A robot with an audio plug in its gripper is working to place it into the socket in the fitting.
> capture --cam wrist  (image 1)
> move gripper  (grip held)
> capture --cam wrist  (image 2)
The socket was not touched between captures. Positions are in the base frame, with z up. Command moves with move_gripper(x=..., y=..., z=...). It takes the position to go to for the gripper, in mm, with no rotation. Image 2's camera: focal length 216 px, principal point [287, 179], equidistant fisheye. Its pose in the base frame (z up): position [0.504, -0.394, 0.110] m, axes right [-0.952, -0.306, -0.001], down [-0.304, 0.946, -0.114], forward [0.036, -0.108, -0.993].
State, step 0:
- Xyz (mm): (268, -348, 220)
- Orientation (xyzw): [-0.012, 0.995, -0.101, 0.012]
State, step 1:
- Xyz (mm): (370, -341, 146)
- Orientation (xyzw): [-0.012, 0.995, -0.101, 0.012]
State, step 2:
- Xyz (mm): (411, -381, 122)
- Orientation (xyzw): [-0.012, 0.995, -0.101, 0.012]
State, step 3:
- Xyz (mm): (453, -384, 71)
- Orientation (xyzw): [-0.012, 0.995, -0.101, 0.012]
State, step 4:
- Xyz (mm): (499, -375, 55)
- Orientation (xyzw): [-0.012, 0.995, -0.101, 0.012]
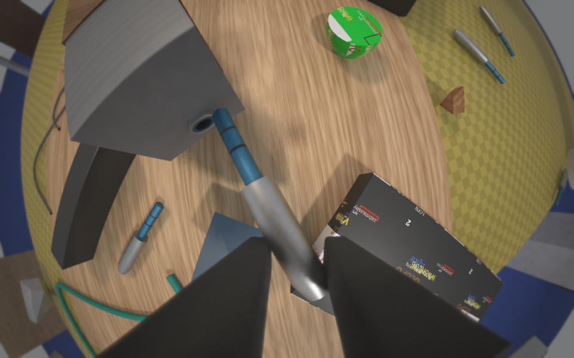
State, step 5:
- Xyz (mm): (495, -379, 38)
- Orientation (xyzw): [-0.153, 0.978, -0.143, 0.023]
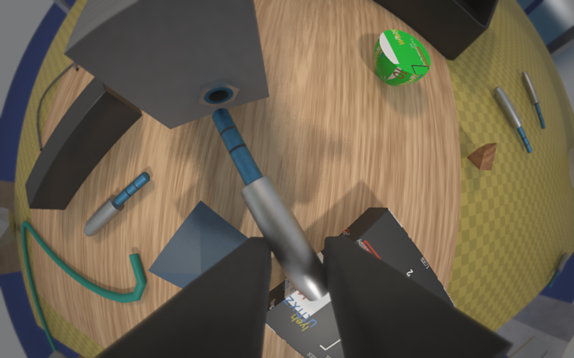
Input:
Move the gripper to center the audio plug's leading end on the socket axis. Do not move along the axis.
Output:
move_gripper(x=493, y=-380, z=45)
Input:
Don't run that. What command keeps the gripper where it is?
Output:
move_gripper(x=495, y=-379, z=38)
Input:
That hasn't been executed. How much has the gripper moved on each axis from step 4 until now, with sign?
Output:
(-4, -4, -17)
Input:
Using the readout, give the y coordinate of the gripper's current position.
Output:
-379 mm
